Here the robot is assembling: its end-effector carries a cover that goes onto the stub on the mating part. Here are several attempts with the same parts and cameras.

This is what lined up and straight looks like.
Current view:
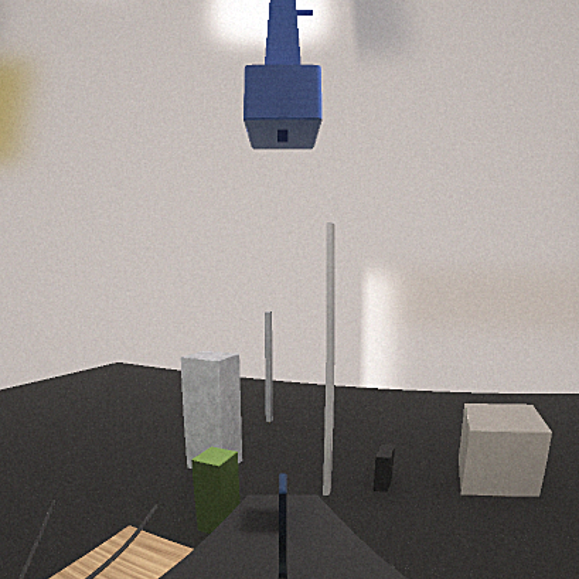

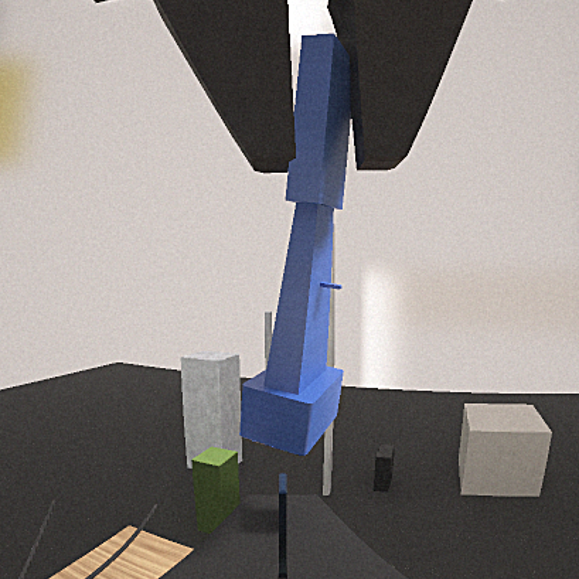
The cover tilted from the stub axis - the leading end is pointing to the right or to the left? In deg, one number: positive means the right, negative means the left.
-6
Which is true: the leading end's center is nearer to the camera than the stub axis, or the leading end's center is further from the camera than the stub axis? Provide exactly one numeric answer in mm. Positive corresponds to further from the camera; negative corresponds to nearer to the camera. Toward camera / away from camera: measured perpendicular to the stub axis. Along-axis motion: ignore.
-0.4
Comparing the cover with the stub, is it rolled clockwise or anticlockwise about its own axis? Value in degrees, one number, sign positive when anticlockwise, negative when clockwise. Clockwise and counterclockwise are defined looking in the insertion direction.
-24
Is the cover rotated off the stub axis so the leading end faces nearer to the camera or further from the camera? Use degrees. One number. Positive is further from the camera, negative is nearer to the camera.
+5
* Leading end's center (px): [291, 426]

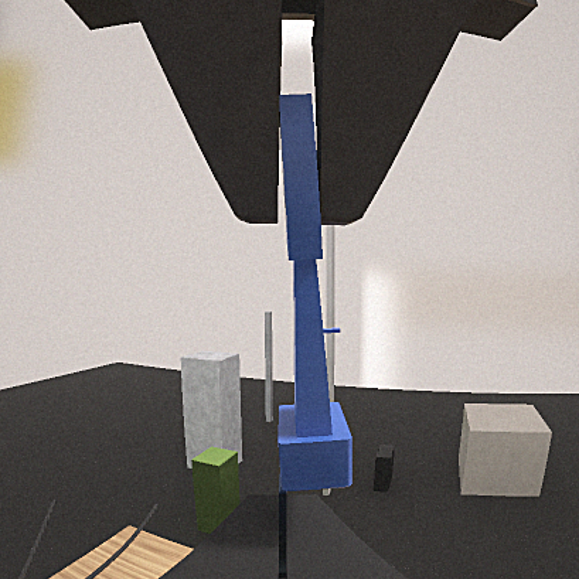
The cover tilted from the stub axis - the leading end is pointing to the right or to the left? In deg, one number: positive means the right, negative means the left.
+3
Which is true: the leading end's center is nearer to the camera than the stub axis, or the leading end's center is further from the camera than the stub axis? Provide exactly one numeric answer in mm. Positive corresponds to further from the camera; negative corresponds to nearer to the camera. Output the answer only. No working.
+0.9
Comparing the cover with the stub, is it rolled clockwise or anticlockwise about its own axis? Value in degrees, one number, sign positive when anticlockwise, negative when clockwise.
0
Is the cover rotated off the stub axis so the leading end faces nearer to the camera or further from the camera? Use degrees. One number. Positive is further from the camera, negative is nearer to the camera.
+1
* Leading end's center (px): [313, 465]

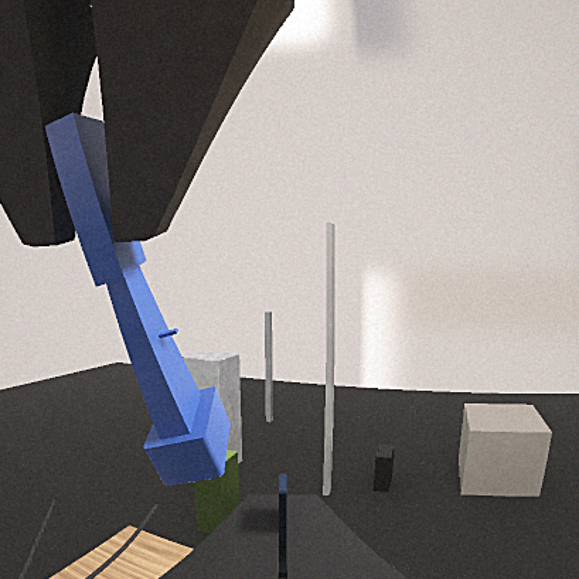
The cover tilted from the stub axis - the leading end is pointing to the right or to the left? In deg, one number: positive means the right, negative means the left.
+17
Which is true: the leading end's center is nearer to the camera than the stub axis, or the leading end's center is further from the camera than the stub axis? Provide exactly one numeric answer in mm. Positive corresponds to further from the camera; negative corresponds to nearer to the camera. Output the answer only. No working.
+6.1
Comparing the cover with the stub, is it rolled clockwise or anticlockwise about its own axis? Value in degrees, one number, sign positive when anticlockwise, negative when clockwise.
+1
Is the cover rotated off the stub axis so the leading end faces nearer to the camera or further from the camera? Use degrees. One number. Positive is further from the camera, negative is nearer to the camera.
+10
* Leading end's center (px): [199, 453]

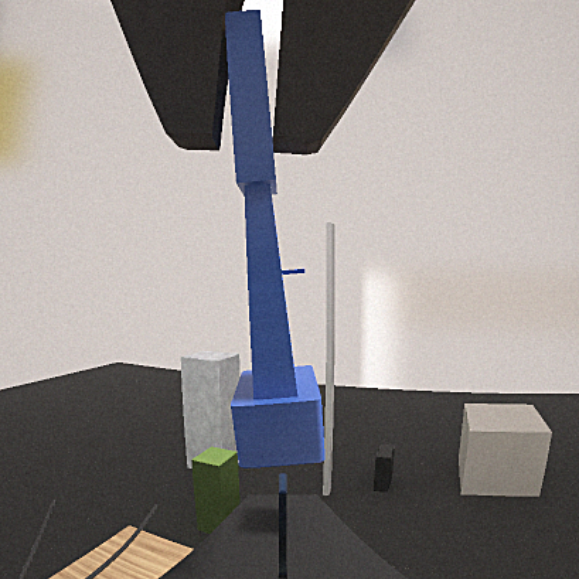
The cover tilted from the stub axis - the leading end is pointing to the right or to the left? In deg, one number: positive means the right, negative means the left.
+5
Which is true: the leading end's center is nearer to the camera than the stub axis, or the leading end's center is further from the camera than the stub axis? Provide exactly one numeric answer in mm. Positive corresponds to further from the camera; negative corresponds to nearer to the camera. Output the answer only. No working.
-8.8
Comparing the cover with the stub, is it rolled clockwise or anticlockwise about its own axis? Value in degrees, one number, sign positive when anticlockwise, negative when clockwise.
0
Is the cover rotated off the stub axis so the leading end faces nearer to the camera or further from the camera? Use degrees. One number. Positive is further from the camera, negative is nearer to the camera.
0
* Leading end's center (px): [282, 440]

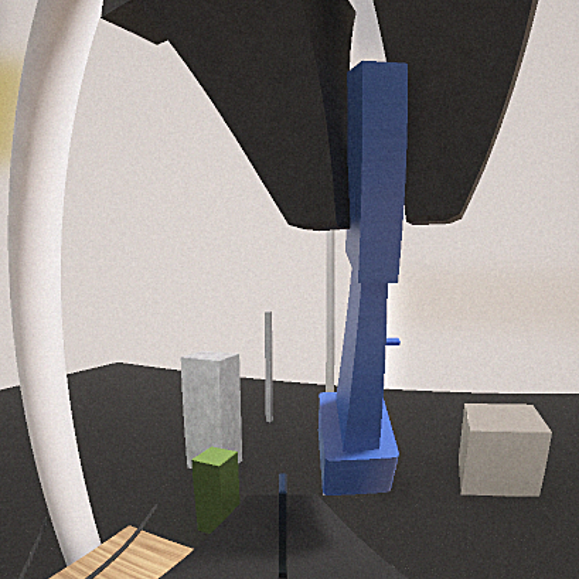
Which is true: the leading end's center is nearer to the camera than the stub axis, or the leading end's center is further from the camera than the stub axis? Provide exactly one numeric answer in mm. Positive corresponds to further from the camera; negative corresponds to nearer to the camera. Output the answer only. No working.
+1.6
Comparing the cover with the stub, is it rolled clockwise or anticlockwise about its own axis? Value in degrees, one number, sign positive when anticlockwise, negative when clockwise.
-1
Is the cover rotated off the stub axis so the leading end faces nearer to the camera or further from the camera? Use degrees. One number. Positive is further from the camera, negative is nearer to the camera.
+20
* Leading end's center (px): [351, 458]

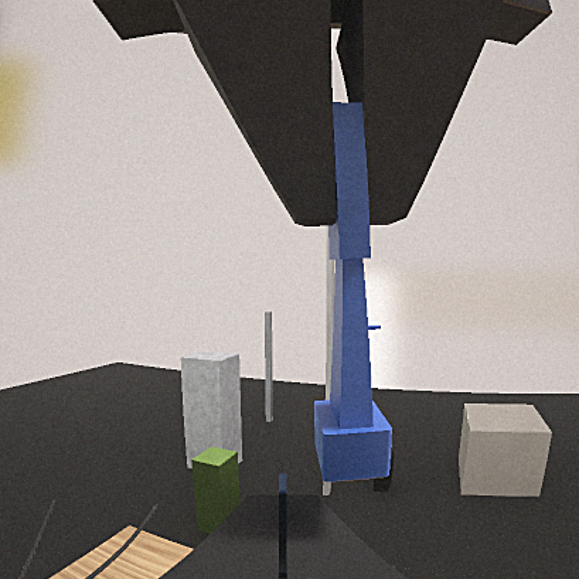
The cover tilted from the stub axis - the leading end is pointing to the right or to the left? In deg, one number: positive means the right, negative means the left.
+2
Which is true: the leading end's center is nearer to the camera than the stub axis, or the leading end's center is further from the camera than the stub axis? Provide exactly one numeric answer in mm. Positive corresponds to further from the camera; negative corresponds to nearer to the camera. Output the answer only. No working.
+4.0
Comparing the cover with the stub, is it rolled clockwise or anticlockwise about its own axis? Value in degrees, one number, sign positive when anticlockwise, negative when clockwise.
+1
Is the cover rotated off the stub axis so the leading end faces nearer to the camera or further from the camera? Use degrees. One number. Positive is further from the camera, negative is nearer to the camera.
0
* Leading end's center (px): [349, 458]

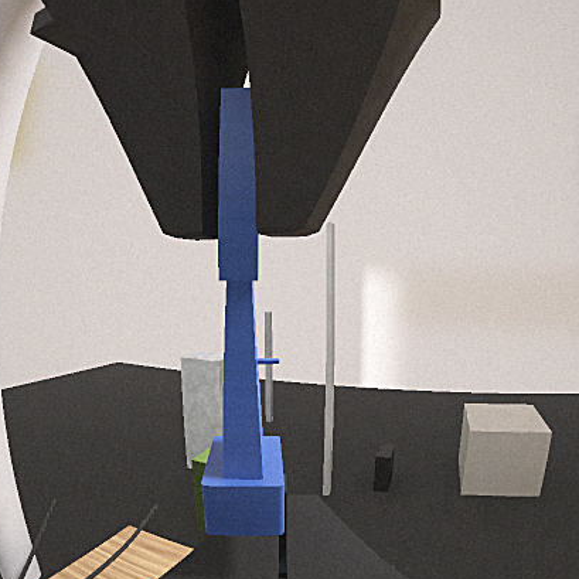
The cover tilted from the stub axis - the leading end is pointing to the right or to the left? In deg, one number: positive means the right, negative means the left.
0
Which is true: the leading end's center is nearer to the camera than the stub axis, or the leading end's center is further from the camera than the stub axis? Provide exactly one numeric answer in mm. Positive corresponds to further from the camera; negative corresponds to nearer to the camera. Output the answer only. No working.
-7.8
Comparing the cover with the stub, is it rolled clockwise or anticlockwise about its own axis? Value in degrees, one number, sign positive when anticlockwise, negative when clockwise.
+3
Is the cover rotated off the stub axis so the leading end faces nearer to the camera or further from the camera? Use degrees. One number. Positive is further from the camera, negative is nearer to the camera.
0
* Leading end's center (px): [246, 505]
